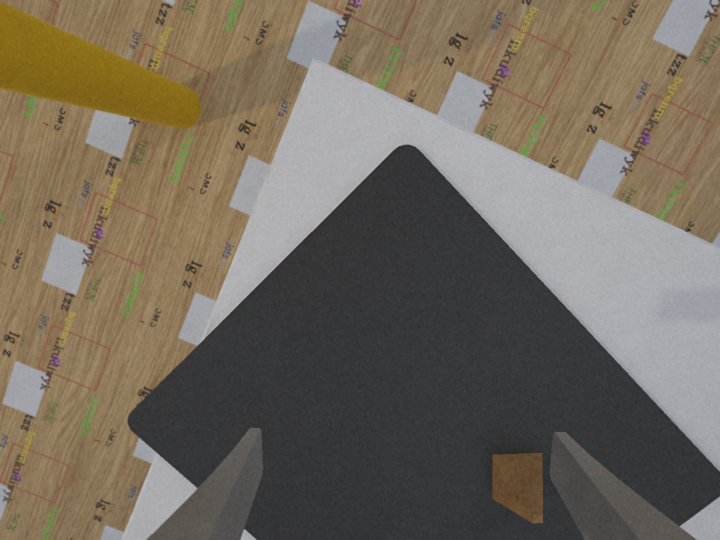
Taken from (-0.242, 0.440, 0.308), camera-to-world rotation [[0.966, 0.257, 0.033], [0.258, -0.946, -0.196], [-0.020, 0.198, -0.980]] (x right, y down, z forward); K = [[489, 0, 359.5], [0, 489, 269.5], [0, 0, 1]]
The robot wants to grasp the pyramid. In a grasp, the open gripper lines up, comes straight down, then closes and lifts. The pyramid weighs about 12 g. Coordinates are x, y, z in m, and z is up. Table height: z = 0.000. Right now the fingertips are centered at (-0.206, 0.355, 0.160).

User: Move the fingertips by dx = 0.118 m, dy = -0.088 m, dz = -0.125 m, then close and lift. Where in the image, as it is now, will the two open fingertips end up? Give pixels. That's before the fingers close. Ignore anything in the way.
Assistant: (457, 507) and (611, 509)

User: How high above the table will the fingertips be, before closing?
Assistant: 0.035 m

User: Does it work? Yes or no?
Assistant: Yes
